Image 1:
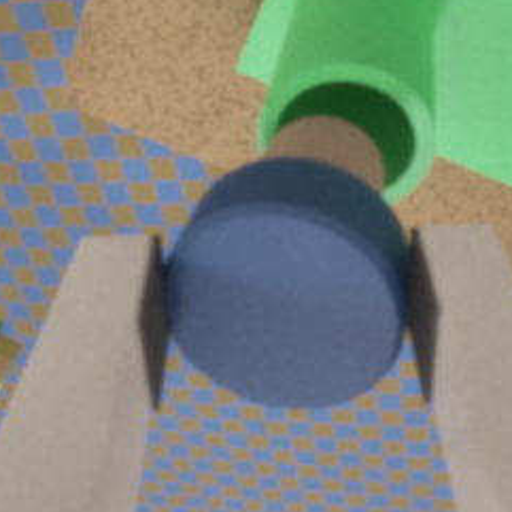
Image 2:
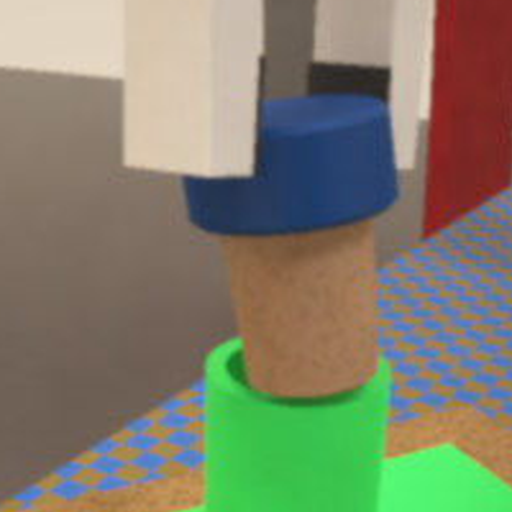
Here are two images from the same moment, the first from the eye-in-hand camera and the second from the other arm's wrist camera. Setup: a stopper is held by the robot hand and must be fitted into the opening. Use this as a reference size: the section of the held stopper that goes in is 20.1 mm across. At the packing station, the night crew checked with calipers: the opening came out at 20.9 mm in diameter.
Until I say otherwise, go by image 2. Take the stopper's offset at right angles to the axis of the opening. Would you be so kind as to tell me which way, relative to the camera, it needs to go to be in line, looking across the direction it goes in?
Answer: Away from the camera
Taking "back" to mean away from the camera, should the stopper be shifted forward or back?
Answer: back
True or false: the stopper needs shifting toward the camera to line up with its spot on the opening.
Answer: False
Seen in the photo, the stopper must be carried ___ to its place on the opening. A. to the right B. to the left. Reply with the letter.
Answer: B
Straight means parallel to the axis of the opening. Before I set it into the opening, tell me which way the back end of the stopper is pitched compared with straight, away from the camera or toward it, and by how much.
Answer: Away from the camera by 4°
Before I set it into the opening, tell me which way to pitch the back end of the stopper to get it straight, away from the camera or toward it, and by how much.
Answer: Toward the camera by 4°
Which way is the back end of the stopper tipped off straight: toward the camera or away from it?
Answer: The back end is tipped away from the camera.
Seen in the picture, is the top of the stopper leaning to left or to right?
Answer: left
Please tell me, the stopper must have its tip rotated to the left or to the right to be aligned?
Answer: To the left.
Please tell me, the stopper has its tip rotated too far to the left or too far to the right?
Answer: Too far to the right.
